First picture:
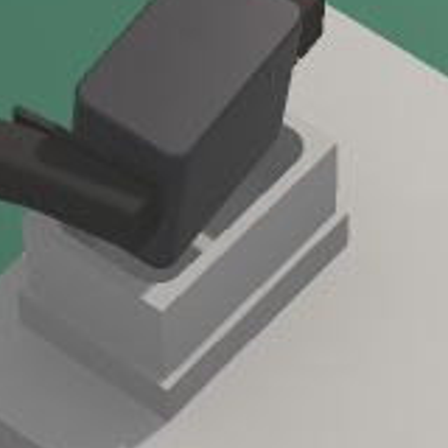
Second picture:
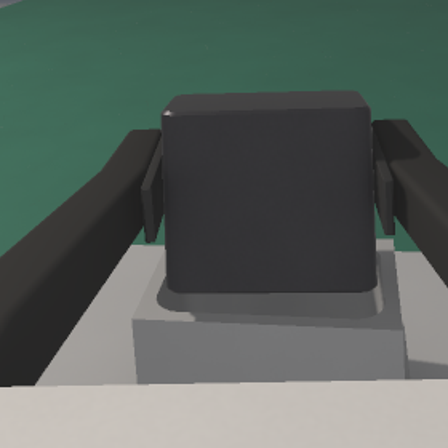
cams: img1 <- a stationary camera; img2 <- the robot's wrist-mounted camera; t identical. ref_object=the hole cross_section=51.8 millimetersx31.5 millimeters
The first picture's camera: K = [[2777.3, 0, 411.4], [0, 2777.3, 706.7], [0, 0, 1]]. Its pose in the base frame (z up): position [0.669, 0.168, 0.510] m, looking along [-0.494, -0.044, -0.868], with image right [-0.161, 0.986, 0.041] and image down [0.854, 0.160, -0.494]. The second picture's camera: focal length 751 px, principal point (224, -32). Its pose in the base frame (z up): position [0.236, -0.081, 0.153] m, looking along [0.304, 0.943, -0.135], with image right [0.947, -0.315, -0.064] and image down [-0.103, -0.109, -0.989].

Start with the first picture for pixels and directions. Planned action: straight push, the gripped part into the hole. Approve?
Not yet. Swing the gripped part's back end 6° to the left and 6° away from the viewer, pivoting on its leading end. Turn it 6° clockwise, as seen from its back end. Then guide it straight in.
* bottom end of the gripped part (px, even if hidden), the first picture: (173, 168)
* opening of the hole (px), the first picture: (181, 180)
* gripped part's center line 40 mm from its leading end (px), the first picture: (190, 51)
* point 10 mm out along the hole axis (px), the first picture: (179, 148)
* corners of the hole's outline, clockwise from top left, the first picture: (43, 218), (201, 72), (316, 143), (159, 293)
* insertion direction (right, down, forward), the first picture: [-0.04, 0.49, 0.87]
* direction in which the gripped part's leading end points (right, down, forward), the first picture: [-0.16, 0.40, 0.90]
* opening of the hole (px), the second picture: (272, 276)
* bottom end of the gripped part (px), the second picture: (271, 270)
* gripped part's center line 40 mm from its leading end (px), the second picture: (265, 100)
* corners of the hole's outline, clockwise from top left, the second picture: (181, 240), (380, 245), (386, 320), (149, 310)
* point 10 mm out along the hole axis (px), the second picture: (269, 236)
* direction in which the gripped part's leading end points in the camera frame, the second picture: [0.04, 1.00, -0.01]
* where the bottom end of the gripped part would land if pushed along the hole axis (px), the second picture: (271, 280)
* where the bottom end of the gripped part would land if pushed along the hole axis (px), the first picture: (174, 176)
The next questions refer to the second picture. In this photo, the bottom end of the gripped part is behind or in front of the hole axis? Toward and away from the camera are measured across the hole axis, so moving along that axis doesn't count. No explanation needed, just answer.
in front
